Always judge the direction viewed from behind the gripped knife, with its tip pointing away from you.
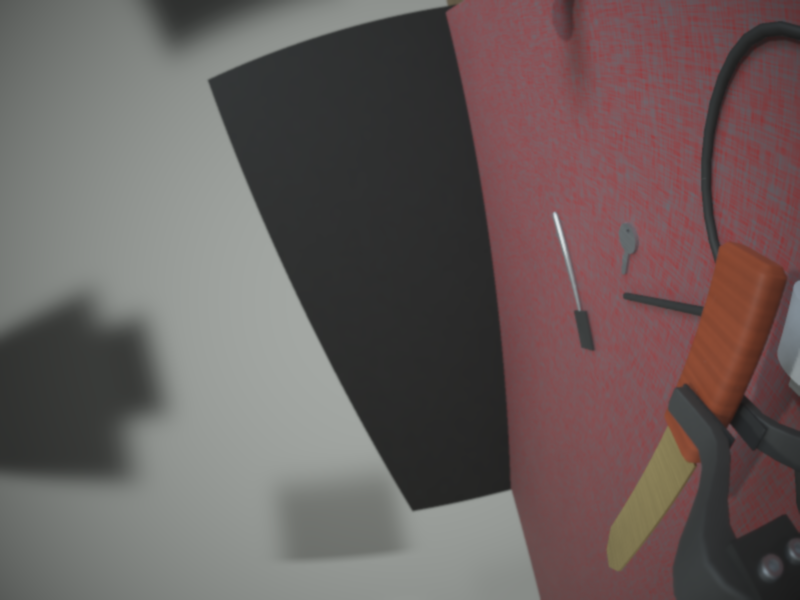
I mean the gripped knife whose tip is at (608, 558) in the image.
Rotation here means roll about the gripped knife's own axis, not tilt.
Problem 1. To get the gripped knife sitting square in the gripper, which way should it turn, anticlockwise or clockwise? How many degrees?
Anticlockwise, 12°
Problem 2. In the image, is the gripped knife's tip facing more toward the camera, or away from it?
Away
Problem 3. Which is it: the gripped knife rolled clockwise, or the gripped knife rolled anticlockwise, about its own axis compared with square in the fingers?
Clockwise
